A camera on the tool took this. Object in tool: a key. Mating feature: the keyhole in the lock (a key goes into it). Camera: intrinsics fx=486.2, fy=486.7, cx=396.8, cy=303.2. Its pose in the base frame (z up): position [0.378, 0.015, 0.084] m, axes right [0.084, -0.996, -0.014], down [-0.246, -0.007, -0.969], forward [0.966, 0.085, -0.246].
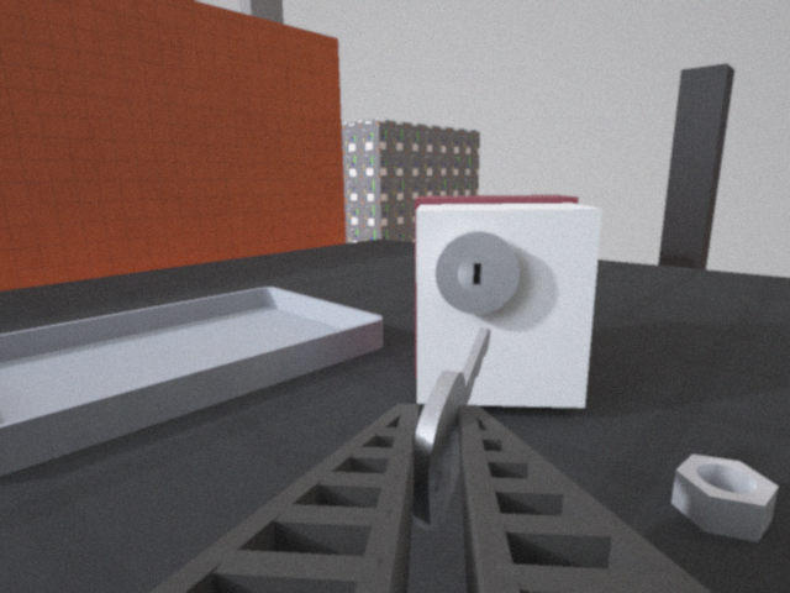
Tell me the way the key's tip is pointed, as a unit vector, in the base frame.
[0.93, -0.27, 0.23]

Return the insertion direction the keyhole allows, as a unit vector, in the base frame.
[1.00, 0.00, 0.00]

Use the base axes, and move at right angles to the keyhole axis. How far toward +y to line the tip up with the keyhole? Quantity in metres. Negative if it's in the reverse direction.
0.000

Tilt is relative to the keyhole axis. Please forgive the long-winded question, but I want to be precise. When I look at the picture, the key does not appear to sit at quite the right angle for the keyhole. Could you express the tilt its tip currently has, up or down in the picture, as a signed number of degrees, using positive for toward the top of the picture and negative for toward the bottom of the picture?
+14°

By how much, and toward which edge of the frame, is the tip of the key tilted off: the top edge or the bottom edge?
14° toward the top edge

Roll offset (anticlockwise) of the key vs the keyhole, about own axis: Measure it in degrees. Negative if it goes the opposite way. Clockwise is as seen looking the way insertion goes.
0

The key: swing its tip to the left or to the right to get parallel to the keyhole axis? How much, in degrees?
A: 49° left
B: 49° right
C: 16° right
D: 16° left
D

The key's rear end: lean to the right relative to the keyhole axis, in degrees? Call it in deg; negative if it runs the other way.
-16

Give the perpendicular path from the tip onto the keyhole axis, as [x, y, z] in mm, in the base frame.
[0.0, -0.3, 7.6]

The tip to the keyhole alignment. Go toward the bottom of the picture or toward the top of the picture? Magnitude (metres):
up, 0.008 m

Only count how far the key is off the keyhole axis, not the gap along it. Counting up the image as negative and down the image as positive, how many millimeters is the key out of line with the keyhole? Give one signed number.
+8 mm

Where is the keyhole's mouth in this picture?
(477, 274)

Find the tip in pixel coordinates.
(486, 333)

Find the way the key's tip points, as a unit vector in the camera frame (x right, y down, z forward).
[0.35, -0.45, 0.82]

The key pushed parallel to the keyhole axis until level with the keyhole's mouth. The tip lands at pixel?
(475, 296)
